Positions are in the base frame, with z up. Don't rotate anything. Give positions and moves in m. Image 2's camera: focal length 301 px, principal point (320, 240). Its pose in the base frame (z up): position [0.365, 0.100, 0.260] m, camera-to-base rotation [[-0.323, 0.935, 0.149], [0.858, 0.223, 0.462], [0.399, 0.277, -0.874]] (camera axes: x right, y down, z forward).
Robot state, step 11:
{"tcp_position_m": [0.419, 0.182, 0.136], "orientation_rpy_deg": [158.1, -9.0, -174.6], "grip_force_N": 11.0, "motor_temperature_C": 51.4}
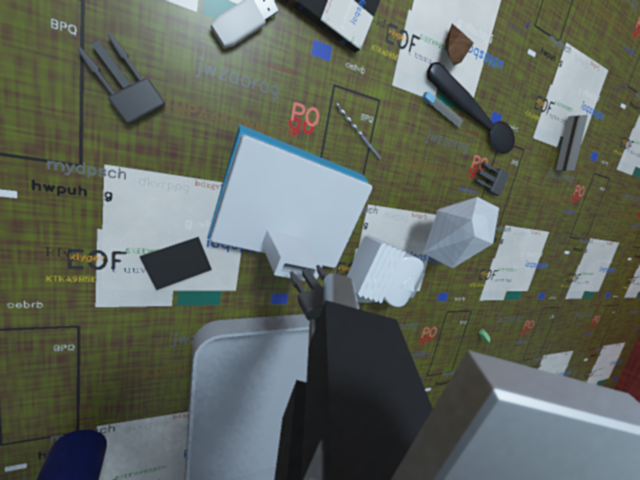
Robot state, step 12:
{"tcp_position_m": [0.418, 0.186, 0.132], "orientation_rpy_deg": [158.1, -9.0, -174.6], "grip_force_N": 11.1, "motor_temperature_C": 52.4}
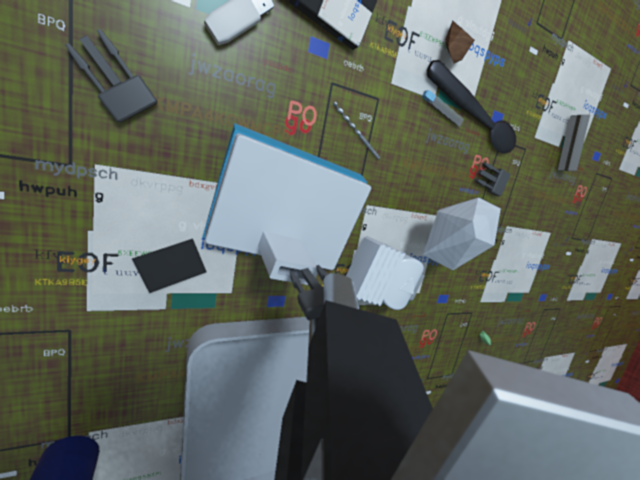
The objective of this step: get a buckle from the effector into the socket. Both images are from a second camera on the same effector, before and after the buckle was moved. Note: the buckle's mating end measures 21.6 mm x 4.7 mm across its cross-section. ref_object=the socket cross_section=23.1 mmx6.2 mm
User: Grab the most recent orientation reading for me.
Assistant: [158.1, -9.0, -174.6]

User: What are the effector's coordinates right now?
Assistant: [0.418, 0.186, 0.132]
